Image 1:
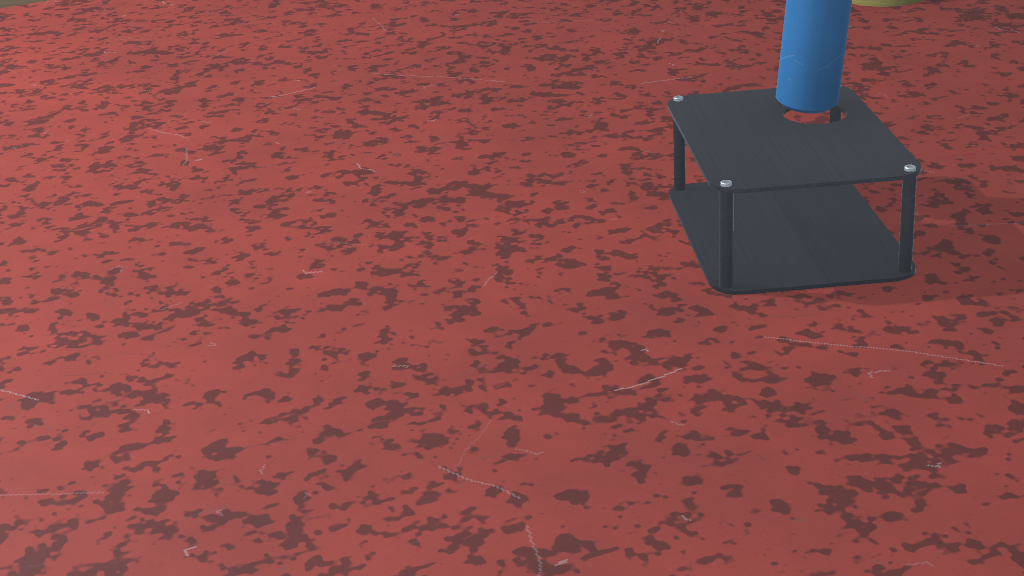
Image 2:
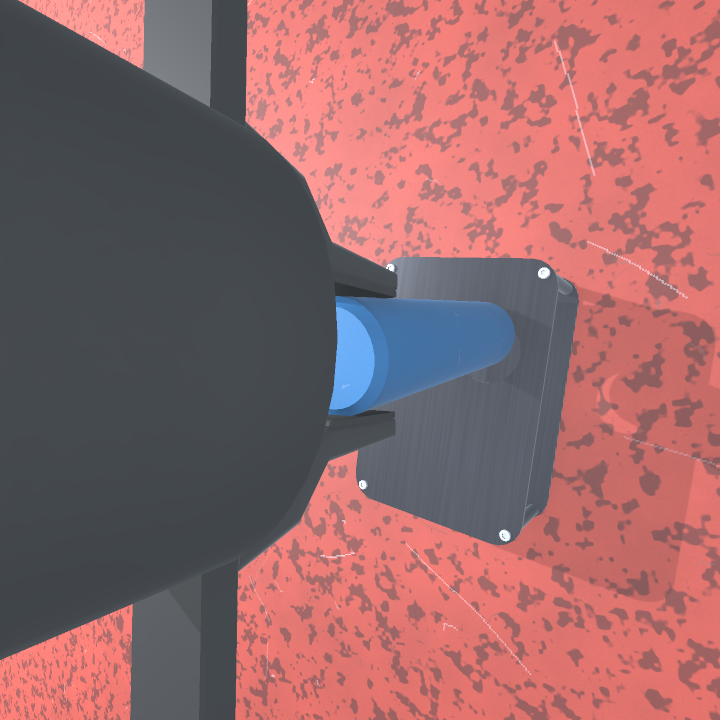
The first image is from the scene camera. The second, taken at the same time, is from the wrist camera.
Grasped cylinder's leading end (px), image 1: (806, 102)
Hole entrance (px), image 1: (814, 113)
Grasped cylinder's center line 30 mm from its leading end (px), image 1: (815, 32)
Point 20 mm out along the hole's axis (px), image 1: (815, 65)
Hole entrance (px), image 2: (488, 350)
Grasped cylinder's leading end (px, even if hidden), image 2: (483, 334)
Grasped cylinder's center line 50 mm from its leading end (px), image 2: (433, 341)
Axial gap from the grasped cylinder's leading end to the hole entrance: 3 mm
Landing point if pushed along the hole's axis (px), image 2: (485, 334)
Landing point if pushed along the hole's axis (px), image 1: (806, 109)
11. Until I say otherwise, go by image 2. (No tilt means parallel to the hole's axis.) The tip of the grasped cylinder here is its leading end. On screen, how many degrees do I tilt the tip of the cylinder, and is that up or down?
6°, down
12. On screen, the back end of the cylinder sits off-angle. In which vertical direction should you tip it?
Up
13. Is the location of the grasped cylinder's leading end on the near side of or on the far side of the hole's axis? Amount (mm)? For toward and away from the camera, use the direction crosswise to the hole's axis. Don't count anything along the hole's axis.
Far side, 2 mm
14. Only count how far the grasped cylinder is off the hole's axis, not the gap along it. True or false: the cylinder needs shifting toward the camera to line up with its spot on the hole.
True
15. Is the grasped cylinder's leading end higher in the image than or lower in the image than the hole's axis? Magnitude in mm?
Higher, 6 mm
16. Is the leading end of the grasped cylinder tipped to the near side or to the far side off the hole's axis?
Far side
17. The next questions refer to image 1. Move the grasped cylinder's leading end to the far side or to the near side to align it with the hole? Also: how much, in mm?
Near side, 6 mm
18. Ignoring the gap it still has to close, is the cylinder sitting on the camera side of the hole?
No
